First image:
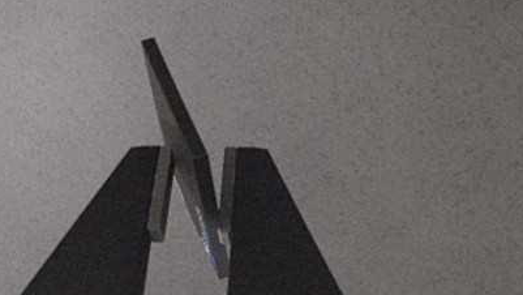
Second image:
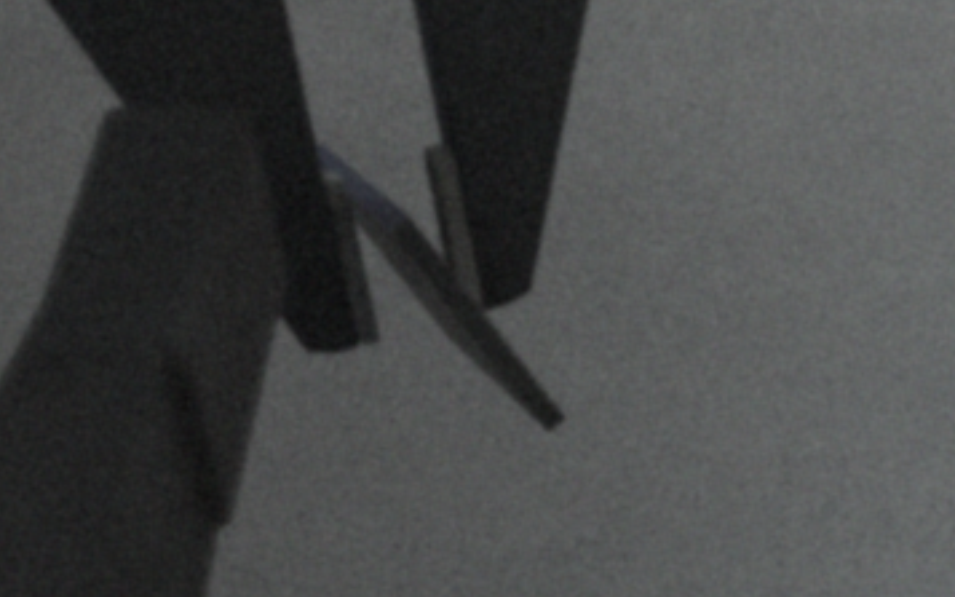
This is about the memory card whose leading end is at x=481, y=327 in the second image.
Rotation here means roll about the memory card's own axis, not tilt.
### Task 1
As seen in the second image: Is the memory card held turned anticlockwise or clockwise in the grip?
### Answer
anticlockwise

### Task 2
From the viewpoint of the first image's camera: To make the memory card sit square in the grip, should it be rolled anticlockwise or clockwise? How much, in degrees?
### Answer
25 degrees clockwise
